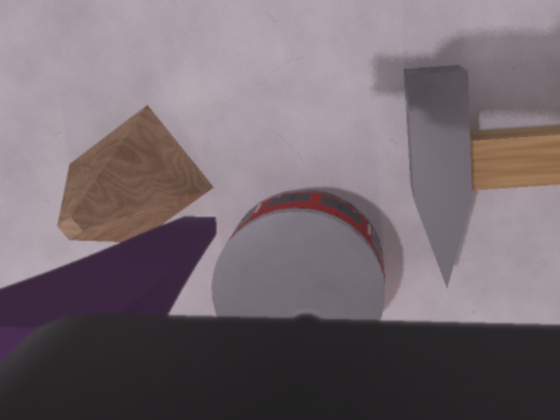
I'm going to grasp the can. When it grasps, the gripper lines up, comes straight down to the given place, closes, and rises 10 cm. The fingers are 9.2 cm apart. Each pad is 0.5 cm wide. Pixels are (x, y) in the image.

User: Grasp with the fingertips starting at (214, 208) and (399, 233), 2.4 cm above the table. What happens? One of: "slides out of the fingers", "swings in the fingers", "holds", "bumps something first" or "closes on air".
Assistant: slides out of the fingers
